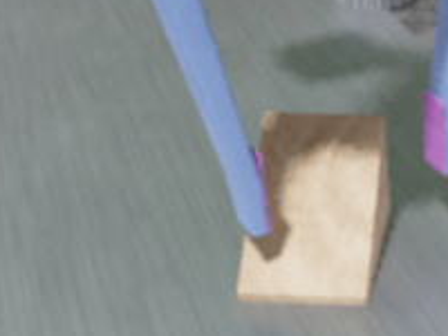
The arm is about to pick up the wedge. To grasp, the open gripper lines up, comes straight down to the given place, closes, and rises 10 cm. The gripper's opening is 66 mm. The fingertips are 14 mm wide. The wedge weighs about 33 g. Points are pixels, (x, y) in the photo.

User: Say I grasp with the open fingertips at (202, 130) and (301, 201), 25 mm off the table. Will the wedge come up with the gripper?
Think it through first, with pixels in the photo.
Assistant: Way in: clear.
The fingers overlap it by 10 mm from their tips.
They meet a corner or a slope.
That's too steep for friction to hold.
Answer: No
